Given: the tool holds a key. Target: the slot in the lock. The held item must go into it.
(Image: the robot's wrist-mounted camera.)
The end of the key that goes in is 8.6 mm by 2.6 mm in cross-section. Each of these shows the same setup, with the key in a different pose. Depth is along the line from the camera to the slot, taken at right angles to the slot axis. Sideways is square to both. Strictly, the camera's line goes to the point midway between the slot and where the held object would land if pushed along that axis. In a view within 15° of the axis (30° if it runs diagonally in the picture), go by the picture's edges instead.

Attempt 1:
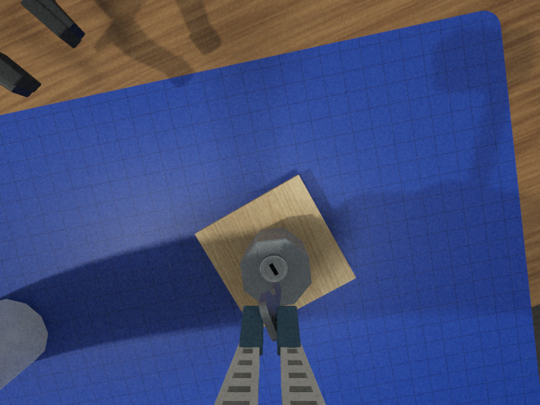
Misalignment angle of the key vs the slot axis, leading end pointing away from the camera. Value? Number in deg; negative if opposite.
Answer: +3
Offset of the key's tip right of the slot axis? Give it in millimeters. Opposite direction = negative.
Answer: +2.3
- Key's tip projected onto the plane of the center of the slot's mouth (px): [277, 274]

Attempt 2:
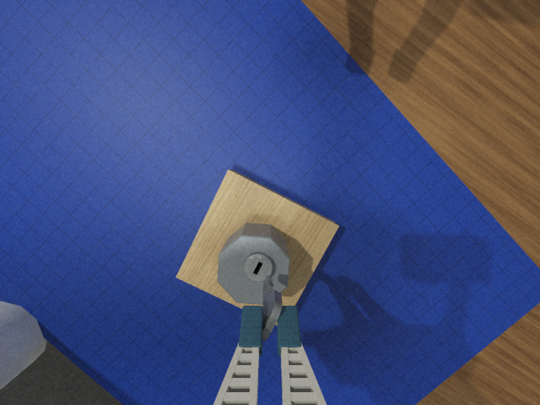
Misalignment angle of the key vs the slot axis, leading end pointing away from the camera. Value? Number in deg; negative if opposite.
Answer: -1
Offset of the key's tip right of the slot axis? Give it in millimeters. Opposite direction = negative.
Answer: +6.9
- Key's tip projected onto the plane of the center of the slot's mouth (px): [267, 271]

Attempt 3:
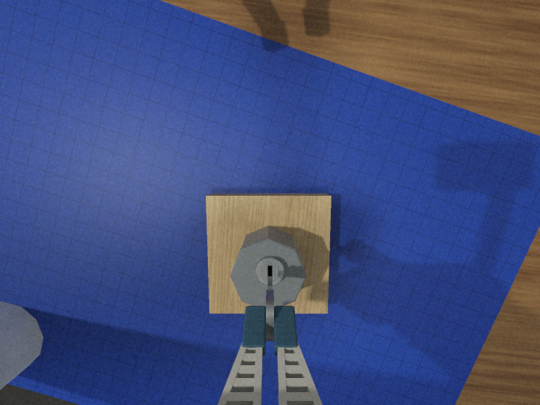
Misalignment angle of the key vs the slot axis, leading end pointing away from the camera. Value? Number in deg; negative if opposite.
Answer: 0
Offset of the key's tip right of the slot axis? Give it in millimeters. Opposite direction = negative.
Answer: 0.0
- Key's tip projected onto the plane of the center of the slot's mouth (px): [270, 272]

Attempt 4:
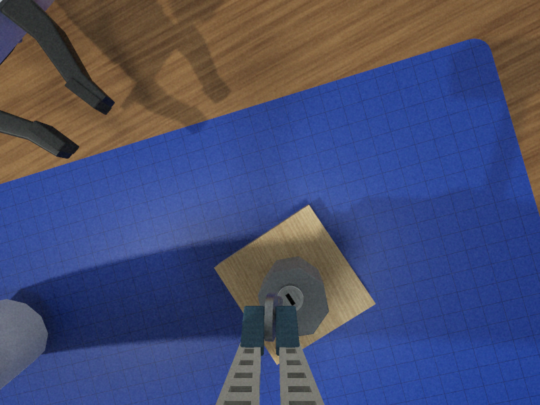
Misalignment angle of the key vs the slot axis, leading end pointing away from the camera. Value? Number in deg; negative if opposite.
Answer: +11
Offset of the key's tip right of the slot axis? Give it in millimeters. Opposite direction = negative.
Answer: -6.4
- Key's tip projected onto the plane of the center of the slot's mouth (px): [282, 288]

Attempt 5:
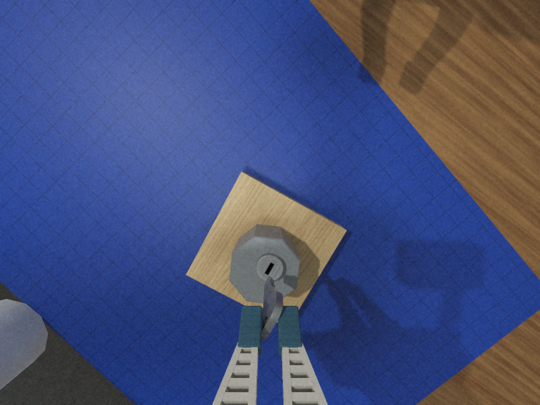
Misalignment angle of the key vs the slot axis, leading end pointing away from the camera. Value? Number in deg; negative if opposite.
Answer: 0
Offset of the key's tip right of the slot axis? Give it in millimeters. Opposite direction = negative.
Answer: 0.0
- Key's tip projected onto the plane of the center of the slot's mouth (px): [269, 268]

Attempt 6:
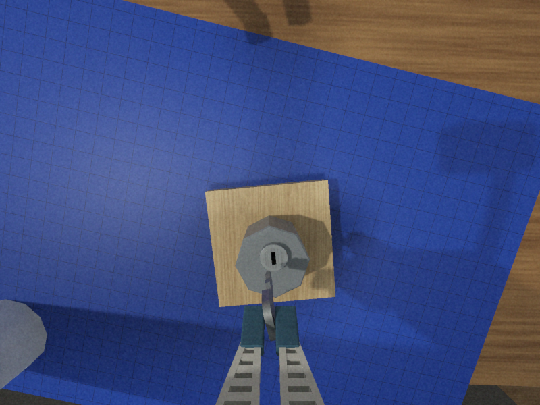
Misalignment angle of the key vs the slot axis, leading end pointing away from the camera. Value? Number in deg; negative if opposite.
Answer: -5
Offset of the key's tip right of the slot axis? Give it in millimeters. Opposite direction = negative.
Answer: -3.4
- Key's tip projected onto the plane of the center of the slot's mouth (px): [268, 264]

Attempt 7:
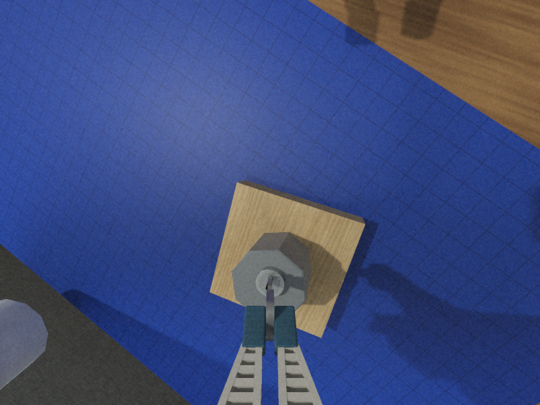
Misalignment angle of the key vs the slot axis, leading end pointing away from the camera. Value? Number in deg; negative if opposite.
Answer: +9
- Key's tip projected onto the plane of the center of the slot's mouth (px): [270, 277]

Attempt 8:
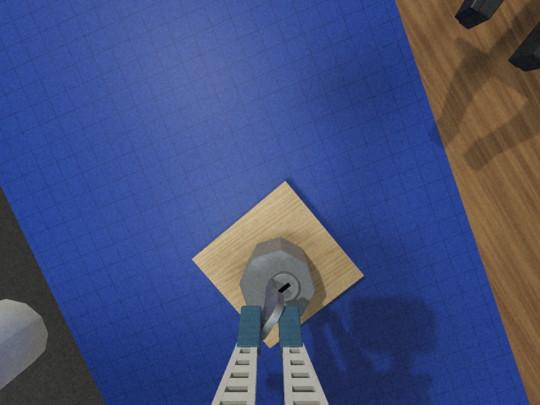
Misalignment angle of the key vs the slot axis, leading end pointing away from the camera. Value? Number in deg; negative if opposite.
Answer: 0
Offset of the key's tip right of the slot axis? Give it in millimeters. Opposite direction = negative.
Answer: -8.4
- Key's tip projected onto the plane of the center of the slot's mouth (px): [271, 275]
